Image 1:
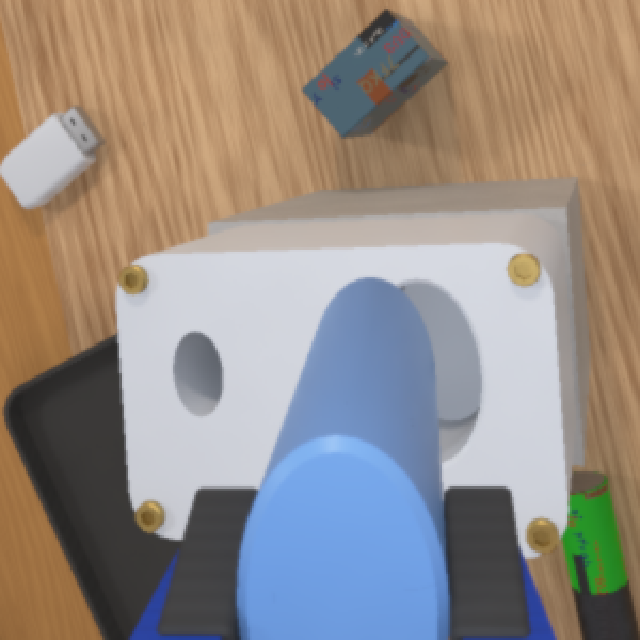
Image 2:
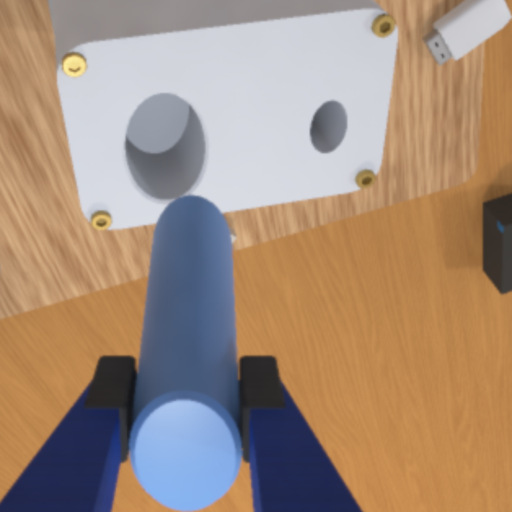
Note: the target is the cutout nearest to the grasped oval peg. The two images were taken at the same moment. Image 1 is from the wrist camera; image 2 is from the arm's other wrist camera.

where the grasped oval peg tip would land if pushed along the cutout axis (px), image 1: [413, 329]

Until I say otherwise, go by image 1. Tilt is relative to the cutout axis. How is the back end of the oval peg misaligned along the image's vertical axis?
Tilted down

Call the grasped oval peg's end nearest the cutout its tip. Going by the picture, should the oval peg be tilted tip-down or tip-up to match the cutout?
tip-down
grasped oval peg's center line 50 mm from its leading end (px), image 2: [187, 388]
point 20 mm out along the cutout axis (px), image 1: [402, 404]

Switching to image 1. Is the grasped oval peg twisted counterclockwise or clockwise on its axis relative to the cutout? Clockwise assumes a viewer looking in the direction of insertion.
clockwise
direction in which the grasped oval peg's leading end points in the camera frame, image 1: [0.06, -0.08, 0.99]
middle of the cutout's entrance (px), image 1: [422, 375]

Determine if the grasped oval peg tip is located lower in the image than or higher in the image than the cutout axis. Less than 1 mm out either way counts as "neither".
higher

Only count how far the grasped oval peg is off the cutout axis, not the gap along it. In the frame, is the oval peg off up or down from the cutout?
up

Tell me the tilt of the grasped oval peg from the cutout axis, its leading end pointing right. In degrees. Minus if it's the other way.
-12

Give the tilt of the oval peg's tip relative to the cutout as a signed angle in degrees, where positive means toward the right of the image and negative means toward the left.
-12°
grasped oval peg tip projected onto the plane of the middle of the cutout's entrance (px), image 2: [172, 176]
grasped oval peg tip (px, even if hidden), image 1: [373, 376]
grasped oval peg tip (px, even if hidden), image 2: [192, 247]
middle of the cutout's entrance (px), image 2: [166, 151]
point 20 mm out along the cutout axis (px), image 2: [176, 188]
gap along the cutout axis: 34.9 mm
